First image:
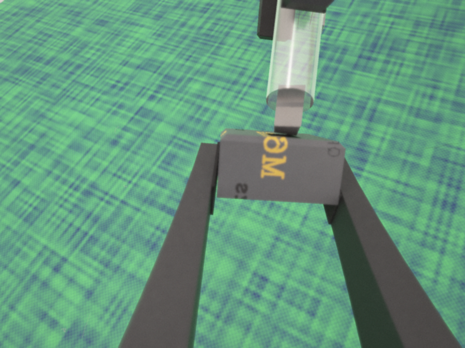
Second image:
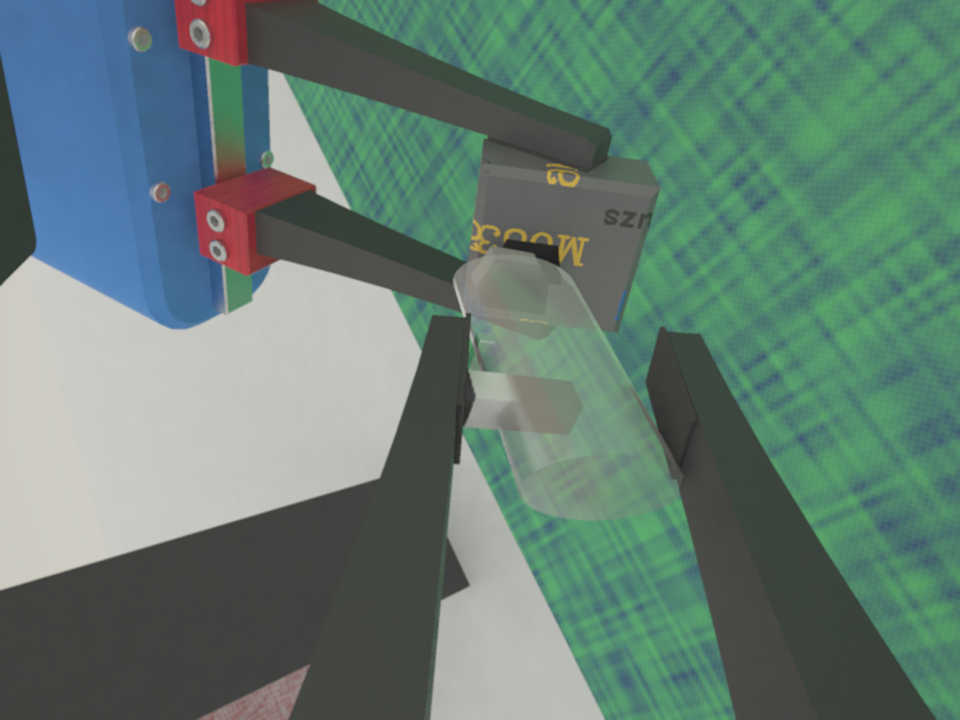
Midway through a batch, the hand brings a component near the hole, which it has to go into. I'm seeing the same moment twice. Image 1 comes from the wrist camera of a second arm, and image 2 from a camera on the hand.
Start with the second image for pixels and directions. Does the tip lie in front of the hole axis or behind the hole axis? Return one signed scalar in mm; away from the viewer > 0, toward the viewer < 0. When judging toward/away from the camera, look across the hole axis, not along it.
-0.5

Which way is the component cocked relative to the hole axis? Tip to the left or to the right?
Left

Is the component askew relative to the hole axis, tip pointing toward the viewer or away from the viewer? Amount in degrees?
6° toward

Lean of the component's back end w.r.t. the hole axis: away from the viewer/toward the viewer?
Away

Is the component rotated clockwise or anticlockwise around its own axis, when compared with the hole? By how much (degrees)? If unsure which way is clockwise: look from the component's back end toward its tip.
10° clockwise

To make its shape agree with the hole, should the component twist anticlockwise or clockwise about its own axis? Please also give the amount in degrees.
10° anticlockwise
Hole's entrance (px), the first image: (281, 135)
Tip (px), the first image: (286, 130)
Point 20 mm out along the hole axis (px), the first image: (289, 60)
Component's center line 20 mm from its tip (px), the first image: (294, 57)
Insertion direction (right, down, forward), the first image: [-0.07, 0.98, 0.19]
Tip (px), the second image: (506, 264)
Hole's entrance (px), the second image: (528, 261)
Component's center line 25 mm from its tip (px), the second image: (542, 346)
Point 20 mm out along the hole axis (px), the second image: (532, 316)
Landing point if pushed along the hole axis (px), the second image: (506, 260)
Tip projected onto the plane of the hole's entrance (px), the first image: (285, 136)
